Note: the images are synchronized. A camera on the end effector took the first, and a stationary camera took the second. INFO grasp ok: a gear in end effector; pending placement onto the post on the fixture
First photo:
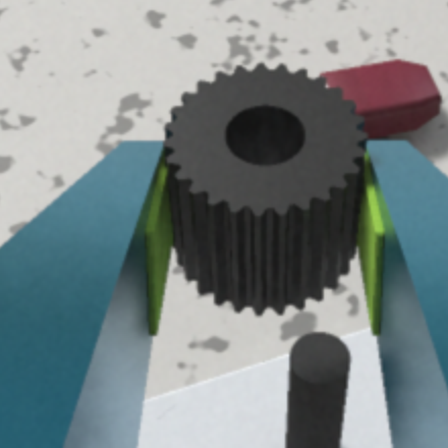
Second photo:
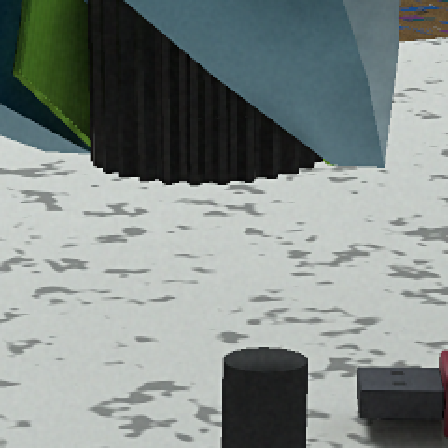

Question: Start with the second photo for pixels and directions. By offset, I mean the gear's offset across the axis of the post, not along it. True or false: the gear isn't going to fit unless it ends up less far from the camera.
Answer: True
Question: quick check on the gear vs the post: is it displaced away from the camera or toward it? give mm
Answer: away from the camera, 8.4 mm
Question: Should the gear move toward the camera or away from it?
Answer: toward
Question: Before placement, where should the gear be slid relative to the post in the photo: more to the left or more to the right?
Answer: It should be slid more to the right.
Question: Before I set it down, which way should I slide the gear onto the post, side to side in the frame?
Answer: Right
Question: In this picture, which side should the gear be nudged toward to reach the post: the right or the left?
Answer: It should be nudged toward the right.
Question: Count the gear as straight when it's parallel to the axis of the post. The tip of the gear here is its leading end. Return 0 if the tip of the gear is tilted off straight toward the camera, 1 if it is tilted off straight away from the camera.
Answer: 1
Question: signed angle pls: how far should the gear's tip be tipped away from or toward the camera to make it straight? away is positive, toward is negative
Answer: -2°
